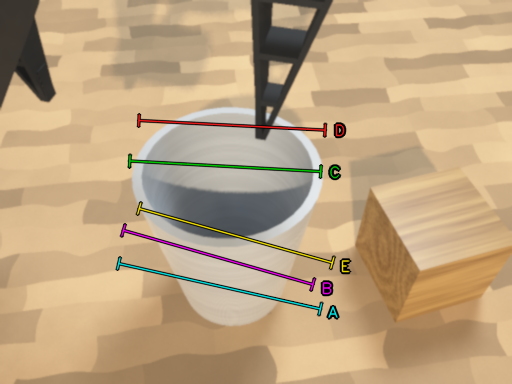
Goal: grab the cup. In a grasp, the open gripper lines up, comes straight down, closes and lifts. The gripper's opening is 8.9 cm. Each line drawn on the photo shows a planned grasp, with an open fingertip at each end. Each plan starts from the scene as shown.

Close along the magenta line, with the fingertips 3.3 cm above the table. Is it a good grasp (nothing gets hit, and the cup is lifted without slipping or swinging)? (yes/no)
yes

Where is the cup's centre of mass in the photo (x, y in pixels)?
(231, 234)

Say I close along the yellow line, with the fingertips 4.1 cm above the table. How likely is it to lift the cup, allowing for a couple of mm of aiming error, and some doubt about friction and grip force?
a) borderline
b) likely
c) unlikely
b

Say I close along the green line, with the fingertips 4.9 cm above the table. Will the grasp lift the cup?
No.

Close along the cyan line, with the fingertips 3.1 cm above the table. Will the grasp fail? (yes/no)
no
